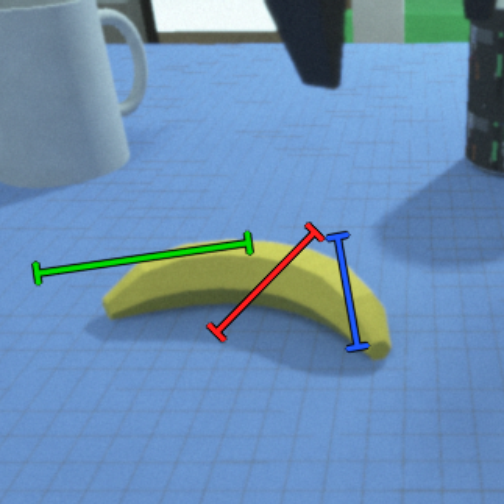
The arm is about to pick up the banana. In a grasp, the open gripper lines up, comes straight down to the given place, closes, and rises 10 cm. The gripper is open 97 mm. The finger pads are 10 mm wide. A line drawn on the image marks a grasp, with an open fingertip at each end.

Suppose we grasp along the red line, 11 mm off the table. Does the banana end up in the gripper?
Yes.
